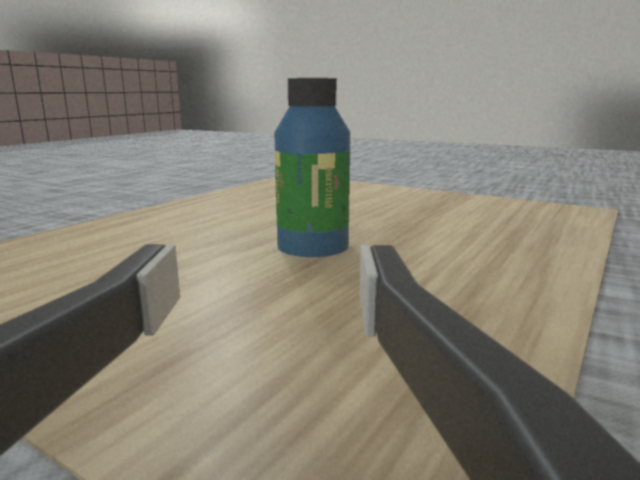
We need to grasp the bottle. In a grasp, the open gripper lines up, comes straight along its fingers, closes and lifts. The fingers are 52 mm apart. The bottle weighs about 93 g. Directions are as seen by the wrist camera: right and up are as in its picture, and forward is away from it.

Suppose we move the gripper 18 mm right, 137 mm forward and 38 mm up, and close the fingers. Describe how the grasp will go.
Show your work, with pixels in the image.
Open fingertips: (279, 188) and (371, 188)
Their height above the table: 40 mm
Way in: clear.
The fingers overlap it by 5 mm from their tips.
They meet a corner or a slope.
That's too steep for friction to hold.
Answer: It slips out as the fingers close.

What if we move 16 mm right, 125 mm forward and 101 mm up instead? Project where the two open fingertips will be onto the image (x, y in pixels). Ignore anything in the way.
(275, 70) and (371, 70)

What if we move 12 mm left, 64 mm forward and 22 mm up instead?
(194, 207) and (318, 208)
